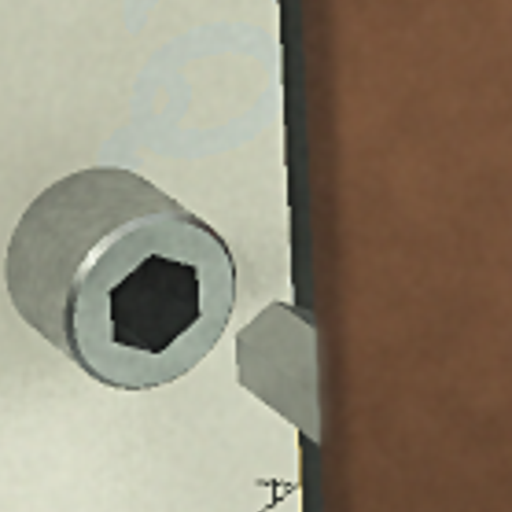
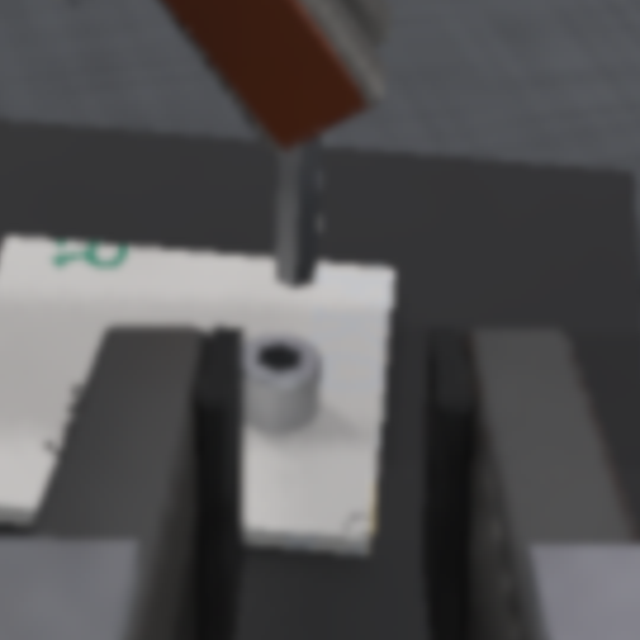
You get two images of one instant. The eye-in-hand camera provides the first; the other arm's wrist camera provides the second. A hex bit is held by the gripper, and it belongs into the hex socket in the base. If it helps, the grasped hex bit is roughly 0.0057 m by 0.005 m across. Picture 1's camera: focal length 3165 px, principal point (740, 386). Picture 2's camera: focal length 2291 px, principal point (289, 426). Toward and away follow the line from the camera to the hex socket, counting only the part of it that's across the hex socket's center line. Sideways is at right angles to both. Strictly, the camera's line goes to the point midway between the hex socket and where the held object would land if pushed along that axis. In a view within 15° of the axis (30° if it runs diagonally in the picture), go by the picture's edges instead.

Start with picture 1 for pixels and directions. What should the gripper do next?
Move the hex bit 2.2 mm toward the bottom of the picture. Then push it straight in.
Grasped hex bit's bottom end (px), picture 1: (273, 345)
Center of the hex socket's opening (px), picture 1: (155, 304)
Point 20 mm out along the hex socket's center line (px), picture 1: (336, 447)
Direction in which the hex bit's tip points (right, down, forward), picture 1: [-0.60, -0.37, 0.71]
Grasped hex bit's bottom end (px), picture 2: (295, 278)
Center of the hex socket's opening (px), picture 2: (279, 357)
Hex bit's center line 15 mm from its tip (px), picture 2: (300, 174)
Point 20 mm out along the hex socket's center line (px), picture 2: (286, 225)
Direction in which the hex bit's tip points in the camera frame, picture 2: [-0.04, 0.79, 0.62]
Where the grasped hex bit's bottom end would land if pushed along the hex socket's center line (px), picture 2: (291, 349)
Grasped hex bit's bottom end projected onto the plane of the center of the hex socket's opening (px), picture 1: (175, 270)

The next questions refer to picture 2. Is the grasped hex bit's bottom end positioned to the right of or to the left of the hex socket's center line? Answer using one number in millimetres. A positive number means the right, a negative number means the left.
+1.5
